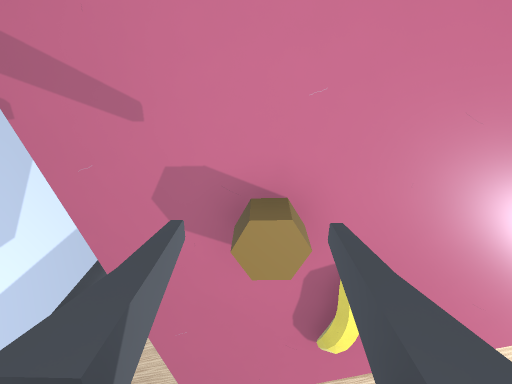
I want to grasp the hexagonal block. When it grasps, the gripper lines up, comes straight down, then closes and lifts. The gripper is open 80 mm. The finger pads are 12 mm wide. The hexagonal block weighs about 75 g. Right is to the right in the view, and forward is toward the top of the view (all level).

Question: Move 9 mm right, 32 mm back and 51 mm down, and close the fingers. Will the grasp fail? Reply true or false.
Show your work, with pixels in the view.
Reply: Open fingertips: (217, 232) and (322, 234)
Their height above the table: 20 mm
Way in: clear.
The fingers overlap it by 17 mm from their tips.
Width at the pads: 58 mm
Once gripped, the pads press on it head-on.
Weight: about 75 g
Center of mass: (270, 237), 5 mm horizontally from the middle of where it's gripped
The pads can hold that.
Answer: false

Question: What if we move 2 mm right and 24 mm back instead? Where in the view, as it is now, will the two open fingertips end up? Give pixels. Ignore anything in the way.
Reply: (192, 265) and (328, 267)

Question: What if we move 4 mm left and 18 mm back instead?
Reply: (181, 255) and (319, 257)

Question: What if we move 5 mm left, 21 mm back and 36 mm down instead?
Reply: (192, 229) and (307, 231)

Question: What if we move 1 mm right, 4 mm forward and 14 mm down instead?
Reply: (191, 210) and (326, 212)
